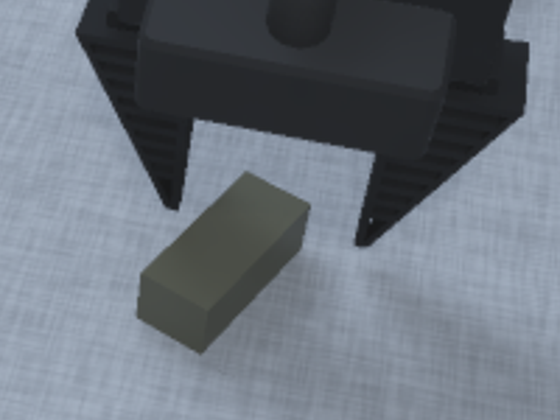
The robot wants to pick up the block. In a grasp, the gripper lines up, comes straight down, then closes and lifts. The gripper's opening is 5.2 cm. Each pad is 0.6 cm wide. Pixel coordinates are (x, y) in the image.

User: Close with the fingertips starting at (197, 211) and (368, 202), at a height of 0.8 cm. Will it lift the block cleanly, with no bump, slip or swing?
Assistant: No
